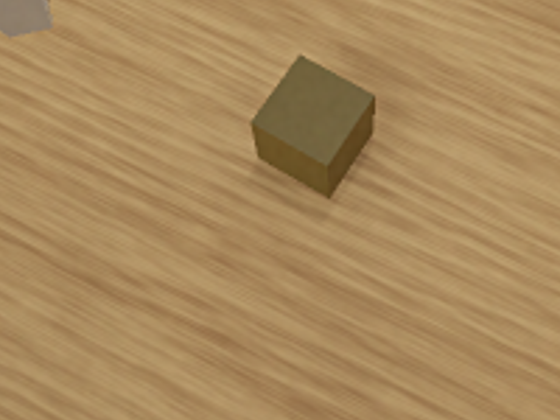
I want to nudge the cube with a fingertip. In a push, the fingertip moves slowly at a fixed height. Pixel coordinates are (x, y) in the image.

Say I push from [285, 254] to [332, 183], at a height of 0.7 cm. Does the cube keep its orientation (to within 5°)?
No
